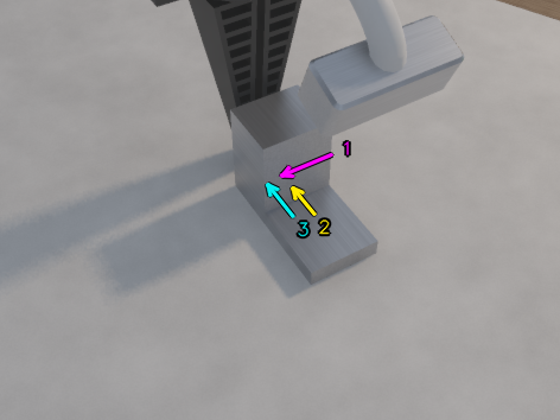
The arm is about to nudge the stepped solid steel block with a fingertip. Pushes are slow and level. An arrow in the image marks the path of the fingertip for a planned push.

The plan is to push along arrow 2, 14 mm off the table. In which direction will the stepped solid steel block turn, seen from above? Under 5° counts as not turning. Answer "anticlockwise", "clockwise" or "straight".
straight
